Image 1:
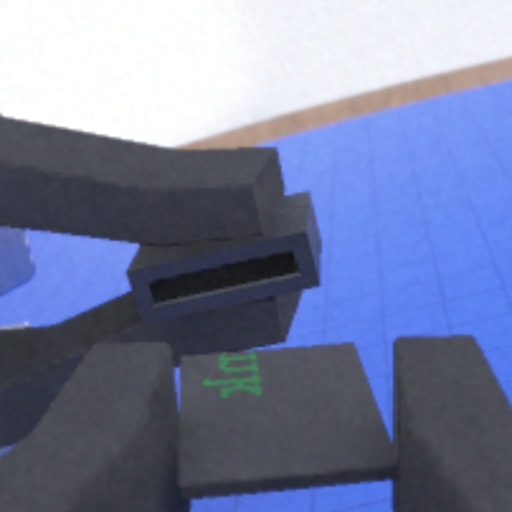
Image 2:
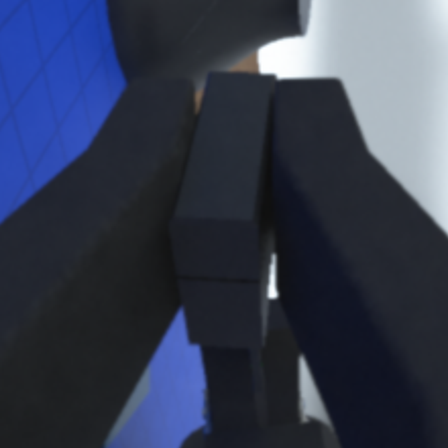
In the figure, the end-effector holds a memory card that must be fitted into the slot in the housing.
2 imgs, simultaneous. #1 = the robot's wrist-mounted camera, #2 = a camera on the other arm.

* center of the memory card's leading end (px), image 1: (268, 355)
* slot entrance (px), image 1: (221, 278)
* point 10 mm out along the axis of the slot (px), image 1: (215, 302)
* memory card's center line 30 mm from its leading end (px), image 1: (288, 473)
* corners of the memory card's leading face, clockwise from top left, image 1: (180, 356), (353, 341), (354, 354), (182, 369)
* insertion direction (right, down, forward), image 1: [0.00, -0.51, 0.86]
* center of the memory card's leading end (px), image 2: (252, 336)
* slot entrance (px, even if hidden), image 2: (238, 261)
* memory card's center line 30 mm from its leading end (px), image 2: (259, 398)
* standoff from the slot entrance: 33 mm
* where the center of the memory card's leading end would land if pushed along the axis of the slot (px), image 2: (244, 214)
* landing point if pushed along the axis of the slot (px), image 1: (280, 266)
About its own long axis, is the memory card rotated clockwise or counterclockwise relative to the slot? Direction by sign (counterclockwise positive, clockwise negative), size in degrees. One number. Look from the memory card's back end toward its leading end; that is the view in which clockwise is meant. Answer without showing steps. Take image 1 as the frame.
-11
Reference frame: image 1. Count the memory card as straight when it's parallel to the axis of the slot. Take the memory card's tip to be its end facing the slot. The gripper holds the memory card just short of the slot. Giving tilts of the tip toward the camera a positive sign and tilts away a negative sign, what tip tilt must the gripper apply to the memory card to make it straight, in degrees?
+4°
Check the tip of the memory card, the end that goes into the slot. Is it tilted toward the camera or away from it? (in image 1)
Away from it
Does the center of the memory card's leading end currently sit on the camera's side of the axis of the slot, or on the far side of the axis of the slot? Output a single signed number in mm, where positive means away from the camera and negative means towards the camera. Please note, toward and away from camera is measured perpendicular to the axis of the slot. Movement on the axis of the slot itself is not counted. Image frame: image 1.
-4
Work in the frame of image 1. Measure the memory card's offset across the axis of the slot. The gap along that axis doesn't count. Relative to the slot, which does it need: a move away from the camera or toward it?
away
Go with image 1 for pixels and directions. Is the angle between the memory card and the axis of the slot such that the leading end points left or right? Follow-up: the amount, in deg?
left, 7°
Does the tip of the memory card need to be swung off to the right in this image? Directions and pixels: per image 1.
Yes.
